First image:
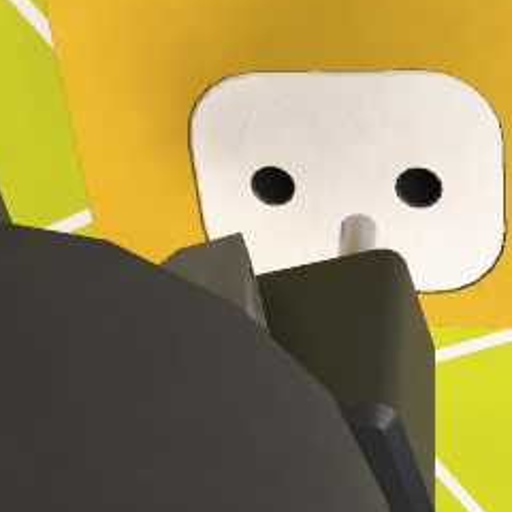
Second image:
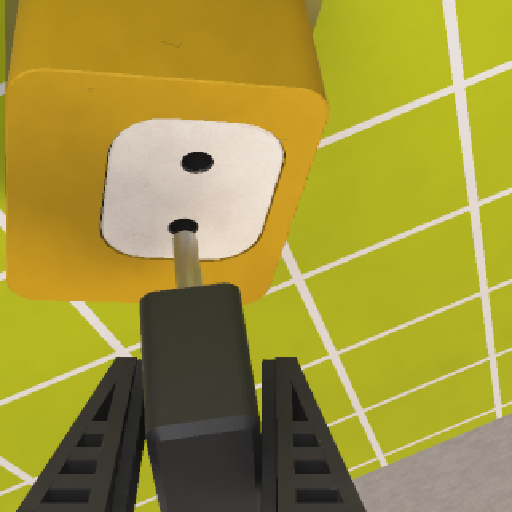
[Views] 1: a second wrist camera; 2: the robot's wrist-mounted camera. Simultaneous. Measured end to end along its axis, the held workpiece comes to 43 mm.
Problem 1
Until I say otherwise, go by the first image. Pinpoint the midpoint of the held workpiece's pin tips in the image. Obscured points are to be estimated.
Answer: [282, 244]
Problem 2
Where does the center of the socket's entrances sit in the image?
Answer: [344, 187]
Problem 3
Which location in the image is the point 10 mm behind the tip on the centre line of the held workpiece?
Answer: [273, 292]
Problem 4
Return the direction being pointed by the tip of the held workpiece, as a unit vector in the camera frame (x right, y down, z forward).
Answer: [0.13, -0.53, 0.84]
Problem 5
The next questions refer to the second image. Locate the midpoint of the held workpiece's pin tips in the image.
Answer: [188, 273]
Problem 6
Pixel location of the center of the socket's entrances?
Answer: [190, 196]
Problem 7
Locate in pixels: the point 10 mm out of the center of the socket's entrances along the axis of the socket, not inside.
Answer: [192, 238]
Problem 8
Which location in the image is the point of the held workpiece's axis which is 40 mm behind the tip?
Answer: [209, 474]
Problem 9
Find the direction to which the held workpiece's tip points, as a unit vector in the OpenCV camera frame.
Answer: [-0.14, -0.63, 0.76]
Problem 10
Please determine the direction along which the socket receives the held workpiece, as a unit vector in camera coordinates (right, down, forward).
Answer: [-0.10, -0.71, 0.69]
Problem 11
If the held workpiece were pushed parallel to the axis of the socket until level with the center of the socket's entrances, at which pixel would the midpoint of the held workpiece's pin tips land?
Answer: [185, 213]
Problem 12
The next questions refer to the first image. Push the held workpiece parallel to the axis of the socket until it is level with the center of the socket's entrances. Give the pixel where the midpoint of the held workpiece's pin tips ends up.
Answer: [306, 185]
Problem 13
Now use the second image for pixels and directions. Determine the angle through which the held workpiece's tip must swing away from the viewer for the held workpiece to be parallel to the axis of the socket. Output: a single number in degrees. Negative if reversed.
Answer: -6
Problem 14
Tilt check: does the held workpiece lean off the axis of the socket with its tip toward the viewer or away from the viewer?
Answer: Away
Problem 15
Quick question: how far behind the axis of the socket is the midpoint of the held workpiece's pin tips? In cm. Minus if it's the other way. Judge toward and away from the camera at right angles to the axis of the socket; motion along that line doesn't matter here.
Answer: +0.49
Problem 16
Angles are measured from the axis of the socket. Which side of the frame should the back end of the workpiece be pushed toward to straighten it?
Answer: Left
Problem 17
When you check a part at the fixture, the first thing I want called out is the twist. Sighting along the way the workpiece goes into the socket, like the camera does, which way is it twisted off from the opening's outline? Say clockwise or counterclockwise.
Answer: counterclockwise
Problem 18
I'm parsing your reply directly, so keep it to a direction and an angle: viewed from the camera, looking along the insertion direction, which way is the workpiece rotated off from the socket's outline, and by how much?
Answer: counterclockwise 12°
